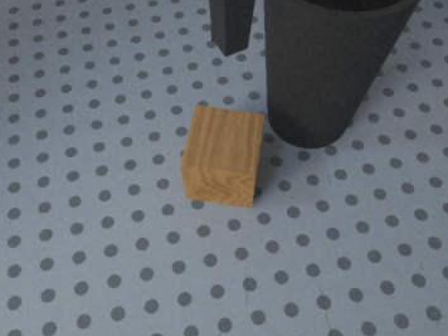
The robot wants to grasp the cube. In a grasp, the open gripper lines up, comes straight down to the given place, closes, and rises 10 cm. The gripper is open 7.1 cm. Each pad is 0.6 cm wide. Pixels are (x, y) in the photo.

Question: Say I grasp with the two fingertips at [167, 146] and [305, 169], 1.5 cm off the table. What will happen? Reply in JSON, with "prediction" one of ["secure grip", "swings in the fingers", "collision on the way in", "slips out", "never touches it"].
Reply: {"prediction": "secure grip"}
